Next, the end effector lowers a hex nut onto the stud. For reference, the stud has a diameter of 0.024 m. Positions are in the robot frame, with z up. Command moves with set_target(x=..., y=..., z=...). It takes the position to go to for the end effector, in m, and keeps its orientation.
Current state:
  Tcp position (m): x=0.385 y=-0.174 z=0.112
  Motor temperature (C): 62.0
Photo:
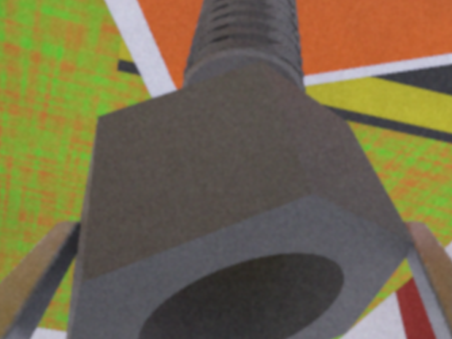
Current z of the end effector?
0.112
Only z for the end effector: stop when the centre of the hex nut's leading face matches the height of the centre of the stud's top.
set_target(x=0.385, y=-0.174, z=0.098)
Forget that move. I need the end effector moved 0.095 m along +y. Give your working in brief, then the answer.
Now at x=0.385 y=-0.174 z=0.112
Move by x=0.000 y=0.095 z=0.000
x: 0.385 + 0.000 = 0.385
y: -0.174 + 0.095 = -0.079
z: 0.112 + 0.000 = 0.112
So: set_target(x=0.385, y=-0.079, z=0.112)
